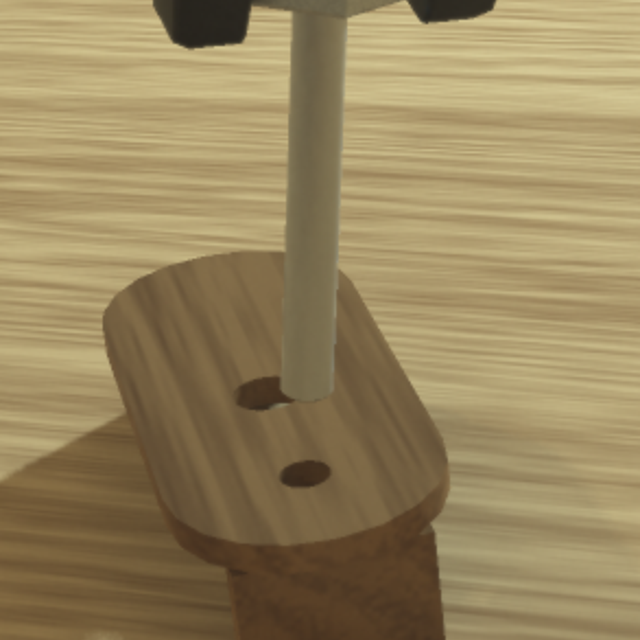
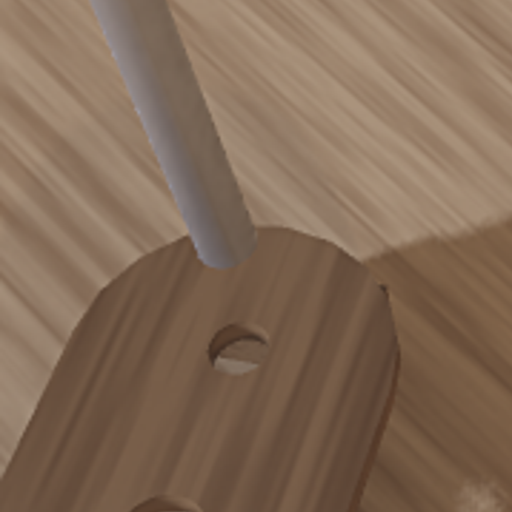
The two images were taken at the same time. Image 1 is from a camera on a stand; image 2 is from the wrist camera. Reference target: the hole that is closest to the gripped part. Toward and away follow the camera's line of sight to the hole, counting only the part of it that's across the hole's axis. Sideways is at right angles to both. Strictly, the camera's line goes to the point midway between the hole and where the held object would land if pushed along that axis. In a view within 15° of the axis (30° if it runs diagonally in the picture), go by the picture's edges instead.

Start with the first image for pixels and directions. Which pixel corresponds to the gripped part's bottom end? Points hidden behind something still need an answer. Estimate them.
(306, 391)

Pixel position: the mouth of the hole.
(304, 474)

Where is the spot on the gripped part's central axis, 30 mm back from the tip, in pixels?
(319, 34)

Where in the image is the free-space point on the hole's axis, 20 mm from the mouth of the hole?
(278, 249)

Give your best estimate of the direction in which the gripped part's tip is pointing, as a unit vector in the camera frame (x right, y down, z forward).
[-0.06, 0.91, 0.42]

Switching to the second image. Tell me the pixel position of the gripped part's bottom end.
(229, 247)

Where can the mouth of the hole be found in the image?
(238, 347)

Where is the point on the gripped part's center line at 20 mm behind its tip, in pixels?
(151, 57)

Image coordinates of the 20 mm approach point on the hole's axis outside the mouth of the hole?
(194, 195)

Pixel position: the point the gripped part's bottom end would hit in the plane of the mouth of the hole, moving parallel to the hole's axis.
(247, 312)

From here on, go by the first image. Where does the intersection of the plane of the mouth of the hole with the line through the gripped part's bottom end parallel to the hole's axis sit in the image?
(318, 490)

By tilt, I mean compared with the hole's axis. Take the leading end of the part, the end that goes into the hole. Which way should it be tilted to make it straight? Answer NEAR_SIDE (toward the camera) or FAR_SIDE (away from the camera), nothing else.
NEAR_SIDE

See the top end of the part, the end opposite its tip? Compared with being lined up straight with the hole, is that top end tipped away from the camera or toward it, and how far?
Toward the camera, 2 degrees.

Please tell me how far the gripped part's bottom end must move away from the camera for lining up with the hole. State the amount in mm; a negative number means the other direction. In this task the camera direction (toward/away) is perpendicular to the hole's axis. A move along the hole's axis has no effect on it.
2.8

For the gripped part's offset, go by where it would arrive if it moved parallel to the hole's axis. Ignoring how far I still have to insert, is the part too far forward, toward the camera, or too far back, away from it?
It's too far forward.

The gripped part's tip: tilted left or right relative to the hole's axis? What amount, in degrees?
Left, 7 deg

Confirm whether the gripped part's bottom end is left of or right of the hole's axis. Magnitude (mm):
Right, 0.9 mm

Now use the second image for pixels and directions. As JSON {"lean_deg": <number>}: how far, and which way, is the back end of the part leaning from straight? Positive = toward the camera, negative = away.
{"lean_deg": -7}

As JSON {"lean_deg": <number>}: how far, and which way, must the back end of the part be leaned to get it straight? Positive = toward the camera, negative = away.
{"lean_deg": 7}

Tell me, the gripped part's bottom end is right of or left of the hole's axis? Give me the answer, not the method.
Right

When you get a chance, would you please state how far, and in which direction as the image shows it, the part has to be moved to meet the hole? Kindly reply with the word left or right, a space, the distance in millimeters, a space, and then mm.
left 1.2 mm
